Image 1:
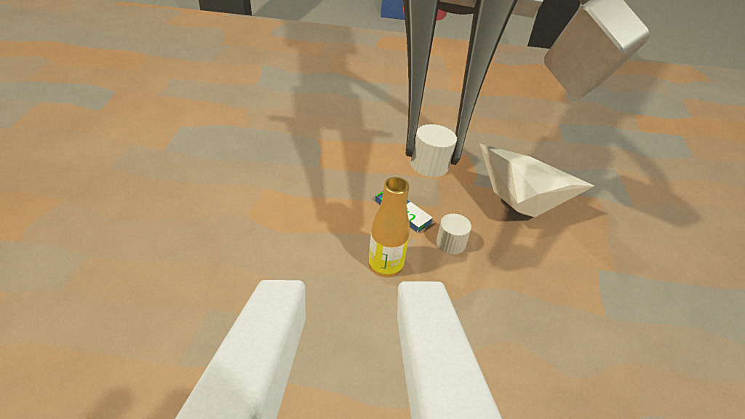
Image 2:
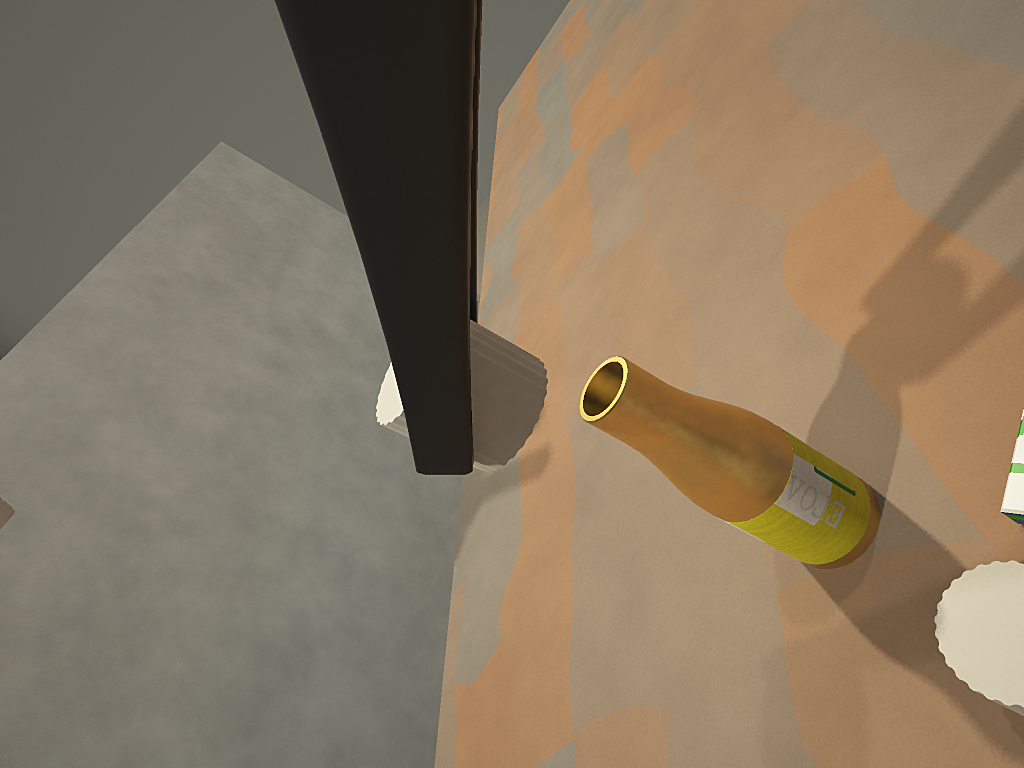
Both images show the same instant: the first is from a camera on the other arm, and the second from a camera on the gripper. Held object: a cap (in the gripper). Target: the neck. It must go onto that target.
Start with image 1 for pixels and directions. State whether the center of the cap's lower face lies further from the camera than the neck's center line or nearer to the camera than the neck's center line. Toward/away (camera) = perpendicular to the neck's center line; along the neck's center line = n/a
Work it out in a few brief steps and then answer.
Image 1: leading end at (429, 164), neck at (396, 184)
Image 2: leading end at (507, 413), neck at (602, 388)
Let g be the gap along the axis, d the offset away from image 1's camera, and s the offset to the right in image 1
s ≈ 18.4 mm
In image 1 it looks 14.6 mm out along the axis: 0.77 g + 0.64 d - 0.02 s = 14.6
In image 2 it looks 13.1 mm out along the axis: 0.87 g - 0.28 d - 0.4 s = 13.1
Solving: g = 22.4 mm, d = -3.5 mm
Answer: nearer

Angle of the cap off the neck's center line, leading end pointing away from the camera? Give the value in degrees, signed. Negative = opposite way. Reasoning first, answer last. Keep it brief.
Leading end at (429, 164)
20 mm back along its center line: (436, 137)
If it were straight, that would be at (434, 138)
The difference has a component of 0.7 px further from the camera
At about 0.97 px/mm, that's 0.7 / 0.97 = 0.7 mm
Its rear end leans asin(0.7 / 20) = 2° that way, so its leading end points nearer to the camera
Answer: -2

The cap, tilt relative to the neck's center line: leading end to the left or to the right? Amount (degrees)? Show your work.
Leading end at (429, 164)
20 mm back along its center line: (436, 137)
If it were straight, that would be at (434, 138)
The difference has a component of 1.8 px to the right
At about 1.71 px/mm, that's 1.8 / 1.71 = 1.1 mm
Its rear end leans asin(1.1 / 20) = 3° that way, so its leading end points to the left
Answer: 3 degrees left
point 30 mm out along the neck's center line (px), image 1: (401, 147)
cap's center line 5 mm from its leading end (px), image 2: (486, 402)
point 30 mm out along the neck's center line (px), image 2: (490, 323)
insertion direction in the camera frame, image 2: [0.82, 0.44, 0.36]
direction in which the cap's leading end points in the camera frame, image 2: [0.80, 0.43, 0.42]
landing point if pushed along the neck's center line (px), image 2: (597, 459)
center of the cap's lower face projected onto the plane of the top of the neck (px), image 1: (424, 192)

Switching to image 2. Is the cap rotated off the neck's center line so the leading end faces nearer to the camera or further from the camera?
further

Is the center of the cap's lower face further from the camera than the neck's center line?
no

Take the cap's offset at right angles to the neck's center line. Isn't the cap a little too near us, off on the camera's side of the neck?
Yes
